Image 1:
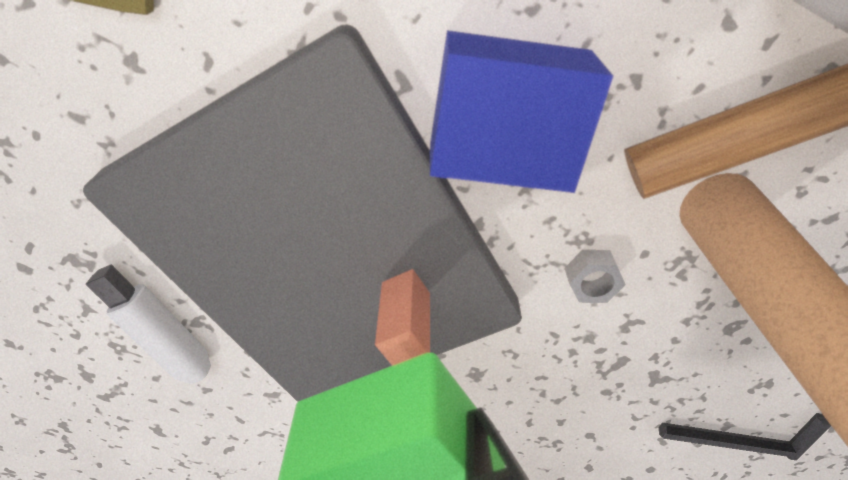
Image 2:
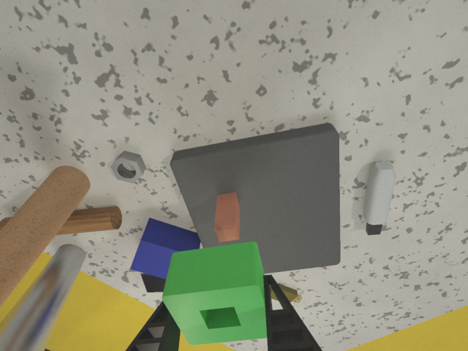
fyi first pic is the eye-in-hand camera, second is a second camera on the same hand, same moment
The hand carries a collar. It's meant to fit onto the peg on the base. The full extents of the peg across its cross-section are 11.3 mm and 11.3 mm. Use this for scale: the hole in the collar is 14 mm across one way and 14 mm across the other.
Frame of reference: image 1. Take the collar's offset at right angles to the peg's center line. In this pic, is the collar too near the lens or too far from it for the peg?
Too near

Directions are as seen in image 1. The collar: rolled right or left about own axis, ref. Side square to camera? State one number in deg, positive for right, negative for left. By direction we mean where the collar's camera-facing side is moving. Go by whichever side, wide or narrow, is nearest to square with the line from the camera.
-32.0
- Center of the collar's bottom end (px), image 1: (401, 423)
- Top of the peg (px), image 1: (402, 354)
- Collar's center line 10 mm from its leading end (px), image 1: (399, 460)
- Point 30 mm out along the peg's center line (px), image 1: (397, 450)
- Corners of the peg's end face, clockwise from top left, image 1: (381, 350), (408, 339), (423, 358), (397, 368)
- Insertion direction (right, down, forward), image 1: [0.01, -0.57, 0.82]
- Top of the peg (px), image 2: (226, 235)
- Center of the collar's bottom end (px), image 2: (223, 273)
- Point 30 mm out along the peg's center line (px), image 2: (224, 285)
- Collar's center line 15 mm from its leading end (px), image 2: (221, 304)
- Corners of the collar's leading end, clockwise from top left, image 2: (171, 252), (256, 240), (269, 293), (195, 301)
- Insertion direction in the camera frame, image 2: [0.01, -0.57, 0.82]
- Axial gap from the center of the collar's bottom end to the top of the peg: 23.4 mm
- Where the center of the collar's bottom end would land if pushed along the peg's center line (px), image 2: (225, 236)
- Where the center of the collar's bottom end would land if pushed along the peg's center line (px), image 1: (405, 351)
